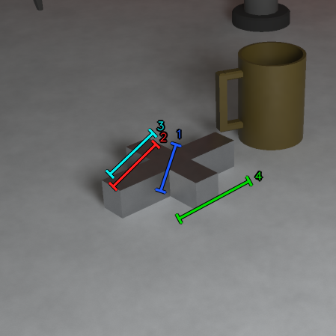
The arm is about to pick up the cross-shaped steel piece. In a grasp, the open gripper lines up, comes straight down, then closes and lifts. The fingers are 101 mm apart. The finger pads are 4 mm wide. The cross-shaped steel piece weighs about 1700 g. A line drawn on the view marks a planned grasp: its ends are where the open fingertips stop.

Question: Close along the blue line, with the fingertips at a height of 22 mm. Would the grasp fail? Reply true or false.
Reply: false
